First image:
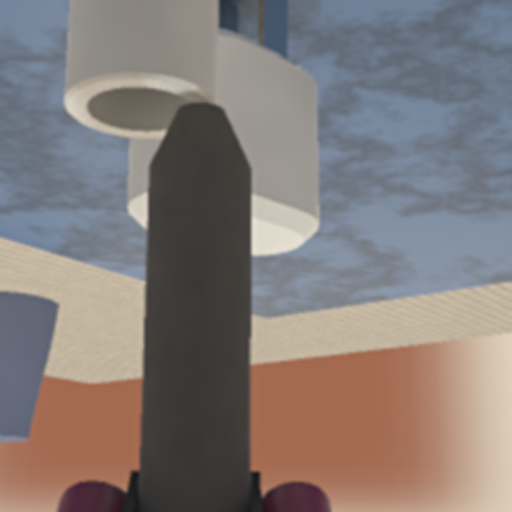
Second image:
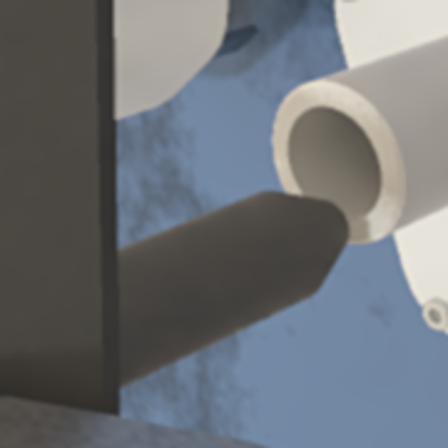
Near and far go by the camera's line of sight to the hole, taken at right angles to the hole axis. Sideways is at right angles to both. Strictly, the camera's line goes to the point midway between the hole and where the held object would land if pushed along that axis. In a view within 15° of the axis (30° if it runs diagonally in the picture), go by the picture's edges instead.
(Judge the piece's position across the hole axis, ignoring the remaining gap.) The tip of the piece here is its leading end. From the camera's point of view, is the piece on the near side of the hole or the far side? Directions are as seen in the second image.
The far side.
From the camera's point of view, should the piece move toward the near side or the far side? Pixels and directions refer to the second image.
Toward the near side.
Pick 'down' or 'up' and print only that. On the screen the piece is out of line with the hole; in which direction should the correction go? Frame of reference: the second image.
up
